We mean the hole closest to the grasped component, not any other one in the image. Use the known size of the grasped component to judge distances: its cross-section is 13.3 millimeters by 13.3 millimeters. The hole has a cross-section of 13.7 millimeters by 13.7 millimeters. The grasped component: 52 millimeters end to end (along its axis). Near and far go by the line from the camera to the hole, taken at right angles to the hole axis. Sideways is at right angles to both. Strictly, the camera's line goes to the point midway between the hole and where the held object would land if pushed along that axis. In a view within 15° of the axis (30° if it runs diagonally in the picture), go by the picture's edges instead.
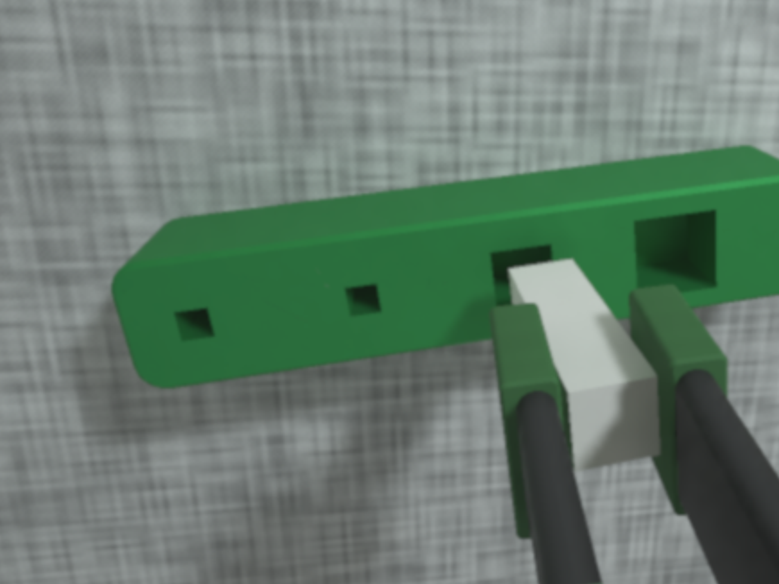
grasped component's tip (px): [543, 293]
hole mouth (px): [523, 277]
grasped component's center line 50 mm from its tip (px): [612, 417]
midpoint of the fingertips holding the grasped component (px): [588, 364]
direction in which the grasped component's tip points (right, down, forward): [-0.19, -0.31, 0.93]
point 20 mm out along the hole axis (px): [538, 313]
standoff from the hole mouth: 10.5 mm
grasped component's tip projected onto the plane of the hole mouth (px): [535, 275]
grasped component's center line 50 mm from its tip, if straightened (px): [600, 422]
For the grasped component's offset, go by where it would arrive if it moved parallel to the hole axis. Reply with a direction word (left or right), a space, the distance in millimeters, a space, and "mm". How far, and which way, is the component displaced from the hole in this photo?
right 2.5 mm
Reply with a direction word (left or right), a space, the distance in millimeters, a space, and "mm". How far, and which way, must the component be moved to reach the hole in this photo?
left 2.5 mm
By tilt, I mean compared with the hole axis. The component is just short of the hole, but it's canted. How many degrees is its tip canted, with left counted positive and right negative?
+2°
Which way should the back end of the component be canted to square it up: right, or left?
It should be canted left.
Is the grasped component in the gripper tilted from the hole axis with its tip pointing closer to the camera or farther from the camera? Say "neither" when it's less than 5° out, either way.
neither
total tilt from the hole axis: 2°
